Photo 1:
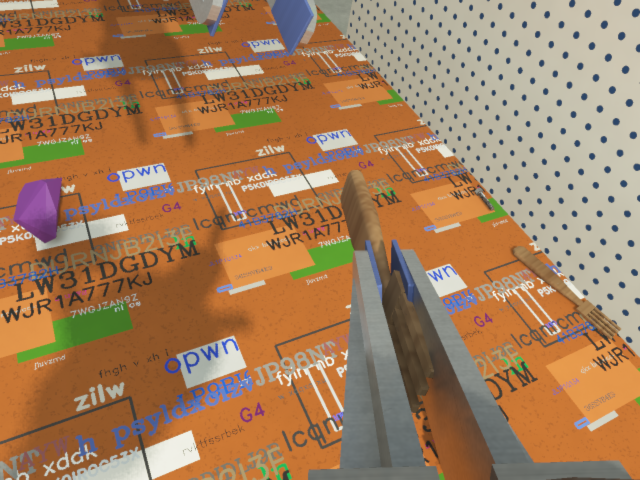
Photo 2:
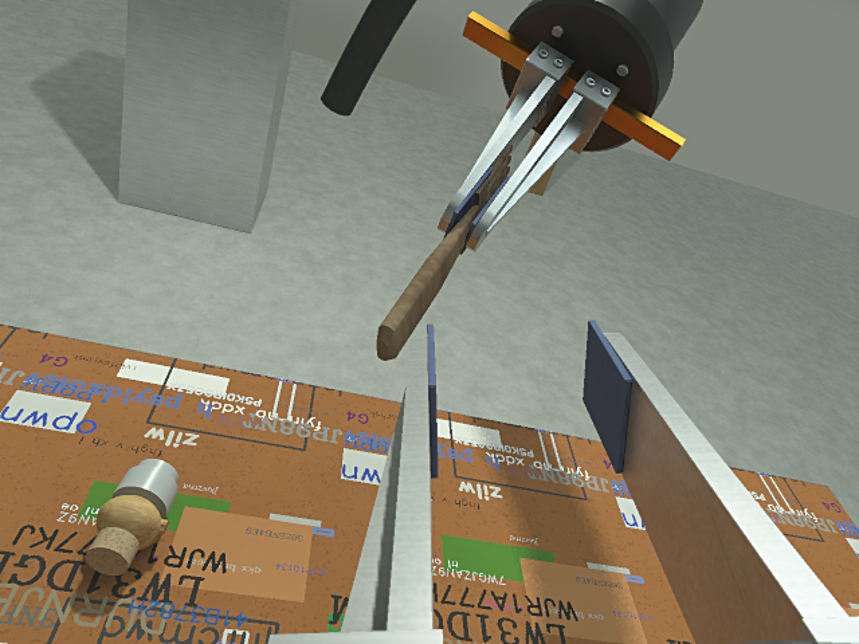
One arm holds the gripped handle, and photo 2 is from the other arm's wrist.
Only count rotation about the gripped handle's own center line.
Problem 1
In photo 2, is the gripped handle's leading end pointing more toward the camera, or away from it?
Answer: toward
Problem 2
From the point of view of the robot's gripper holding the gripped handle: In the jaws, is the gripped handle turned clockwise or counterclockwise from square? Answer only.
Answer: clockwise
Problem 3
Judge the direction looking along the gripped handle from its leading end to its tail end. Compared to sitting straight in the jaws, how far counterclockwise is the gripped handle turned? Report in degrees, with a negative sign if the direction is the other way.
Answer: 17
